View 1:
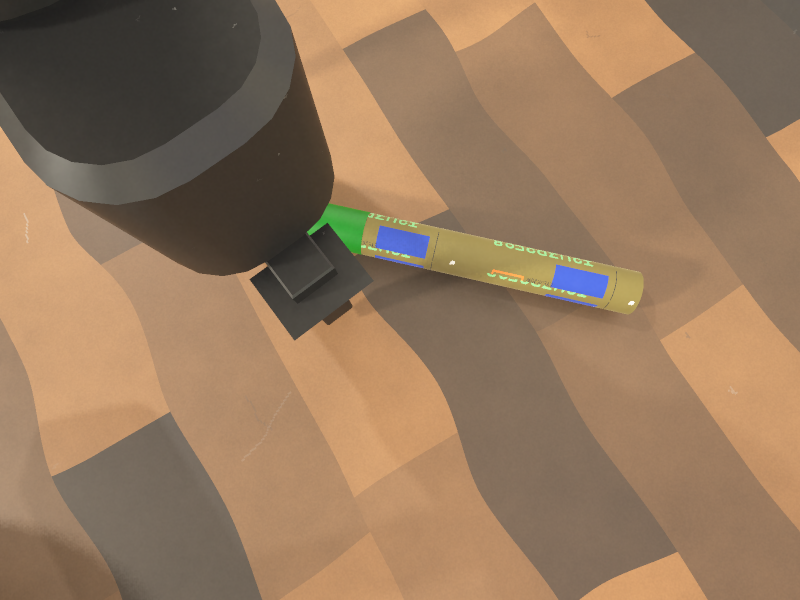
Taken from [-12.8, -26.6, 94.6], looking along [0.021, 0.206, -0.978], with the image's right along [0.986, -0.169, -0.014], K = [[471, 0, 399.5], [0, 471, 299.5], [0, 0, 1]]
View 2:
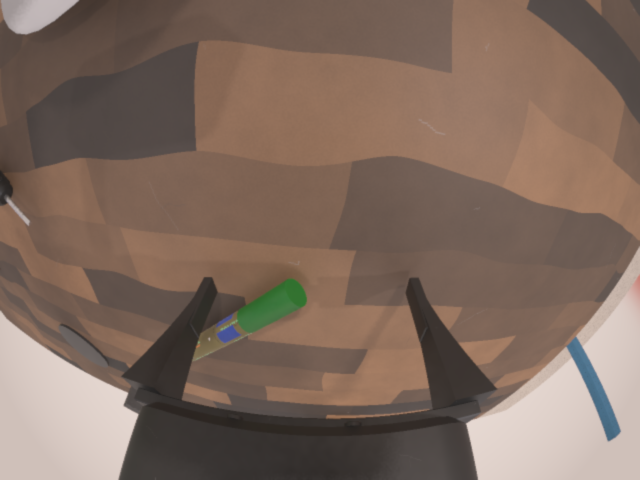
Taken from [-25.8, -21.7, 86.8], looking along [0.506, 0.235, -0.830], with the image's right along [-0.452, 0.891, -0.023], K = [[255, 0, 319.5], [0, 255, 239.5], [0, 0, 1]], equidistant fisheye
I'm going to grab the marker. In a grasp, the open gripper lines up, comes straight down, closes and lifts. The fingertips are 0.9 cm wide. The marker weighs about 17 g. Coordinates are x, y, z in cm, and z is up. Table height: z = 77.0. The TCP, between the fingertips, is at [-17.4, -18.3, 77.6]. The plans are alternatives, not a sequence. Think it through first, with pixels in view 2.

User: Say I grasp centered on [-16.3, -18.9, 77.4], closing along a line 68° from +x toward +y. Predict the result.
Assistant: Open fingertips: [213, 230] and [347, 334]
Their height above the table: 0.4 cm
Way in: clear.
The fingers overlap it by 1.2 cm from their tips.
Width at the pads: 1.6 cm
Once gripped, the pads press on it head-on.
Weight: about 17 g
Center of mass: [221, 334], 6.3 cm horizontally from the middle of where it's gripped
The pads can hold that.
Answer: It's held firmly, and lifts cleanly.

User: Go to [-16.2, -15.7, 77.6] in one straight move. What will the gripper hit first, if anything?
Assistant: Path of the gripper's tip: [308, 287] to [339, 315]
Height above the table: 0.6 cm to 0.6 cm
After 1.8 cm, a finger hits the marker at [239, 312].
Answer: The marker

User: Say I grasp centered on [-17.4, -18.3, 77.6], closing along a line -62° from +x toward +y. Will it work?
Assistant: Open fingertips: [215, 284] and [406, 285]
Their height above the table: 0.6 cm
Way in: clear.
The fingers overlap it by 1.0 cm from their tips.
They only catch its edge, so the first finger pushes it aside.
Answer: No.

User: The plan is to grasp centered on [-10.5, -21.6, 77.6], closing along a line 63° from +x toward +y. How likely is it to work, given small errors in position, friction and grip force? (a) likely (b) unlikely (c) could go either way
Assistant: Open fingertips: [160, 285] and [272, 366]
Their height above the table: 0.6 cm
Way in: clear.
The fingers overlap it by 1.0 cm from their tips.
Width at the pads: 1.6 cm
Once gripped, the pads press on it head-on.
Weight: about 17 g
Center of mass: [221, 334], 0.1 cm horizontally from the middle of where it's gripped
The pads can hold that.
Answer: a

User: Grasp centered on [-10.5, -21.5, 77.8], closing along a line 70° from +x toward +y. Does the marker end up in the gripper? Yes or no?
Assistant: Open fingertips: [156, 290] and [278, 365]
Their height above the table: 0.8 cm
Way in: clear.
The fingers overlap it by 0.8 cm from their tips.
Width at the pads: 1.6 cm
Once gripped, the pads press on it head-on.
Weight: about 17 g
Center of mass: [221, 334], 0.0 cm horizontally from the middle of where it's gripped
The pads can hold that.
Answer: Yes

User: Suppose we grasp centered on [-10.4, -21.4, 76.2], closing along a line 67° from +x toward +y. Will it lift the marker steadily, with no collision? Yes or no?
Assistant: Open fingertips: [170, 274] and [279, 350]
Their height above the table: -0.8 cm
Way in: a finger hits the table at [167, 278].
Answer: No
